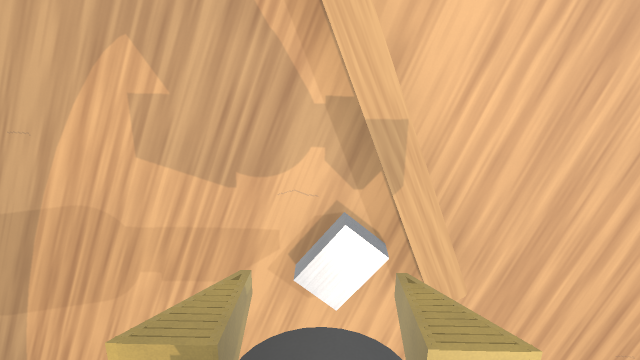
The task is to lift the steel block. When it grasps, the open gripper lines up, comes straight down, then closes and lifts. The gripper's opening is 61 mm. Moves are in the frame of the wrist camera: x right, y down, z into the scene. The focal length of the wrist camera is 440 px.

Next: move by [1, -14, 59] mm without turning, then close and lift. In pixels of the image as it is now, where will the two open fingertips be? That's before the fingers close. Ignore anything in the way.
[270, 231] and [379, 233]

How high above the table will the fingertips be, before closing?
-1 mm

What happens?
A finger hits the steel block on the way in.

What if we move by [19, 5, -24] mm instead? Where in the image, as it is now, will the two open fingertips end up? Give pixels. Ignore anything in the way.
[292, 310] and [457, 313]

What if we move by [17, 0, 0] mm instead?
[292, 281] and [436, 284]
